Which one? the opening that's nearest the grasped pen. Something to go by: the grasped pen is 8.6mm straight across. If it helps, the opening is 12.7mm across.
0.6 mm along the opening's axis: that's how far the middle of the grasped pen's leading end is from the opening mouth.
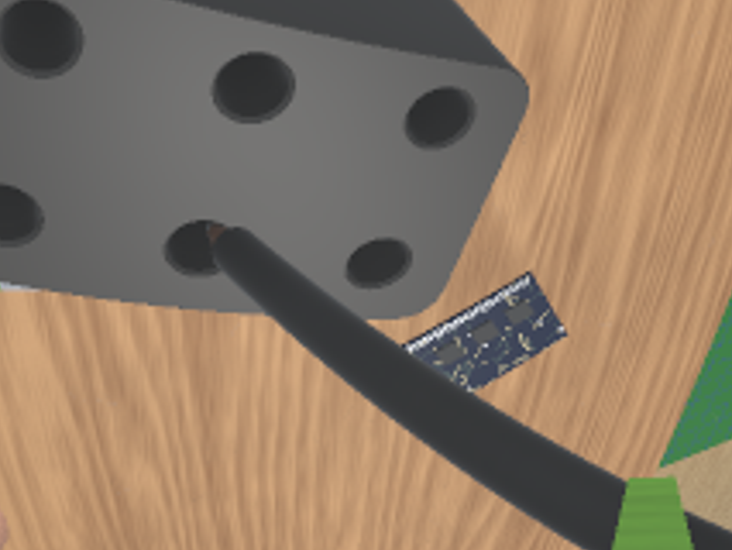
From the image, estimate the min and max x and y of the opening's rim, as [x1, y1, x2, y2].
[168, 223, 235, 274]

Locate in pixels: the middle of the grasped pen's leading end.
[208, 226]

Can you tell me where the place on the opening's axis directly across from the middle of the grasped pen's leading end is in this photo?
[202, 251]

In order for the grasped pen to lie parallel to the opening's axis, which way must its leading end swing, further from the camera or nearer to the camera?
Nearer

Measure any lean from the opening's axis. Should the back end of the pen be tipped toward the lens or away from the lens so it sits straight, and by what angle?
Away from the lens, 18°

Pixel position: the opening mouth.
[202, 249]

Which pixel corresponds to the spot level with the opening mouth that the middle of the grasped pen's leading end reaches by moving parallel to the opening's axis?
[208, 223]

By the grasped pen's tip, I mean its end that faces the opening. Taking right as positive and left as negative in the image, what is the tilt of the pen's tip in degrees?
-14°

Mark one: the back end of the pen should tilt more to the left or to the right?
left

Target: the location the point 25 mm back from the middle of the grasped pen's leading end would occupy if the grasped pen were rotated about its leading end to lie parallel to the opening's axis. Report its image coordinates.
[244, 327]

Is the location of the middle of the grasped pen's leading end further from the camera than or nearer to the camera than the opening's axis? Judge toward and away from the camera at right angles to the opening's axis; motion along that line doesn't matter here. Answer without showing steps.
Nearer
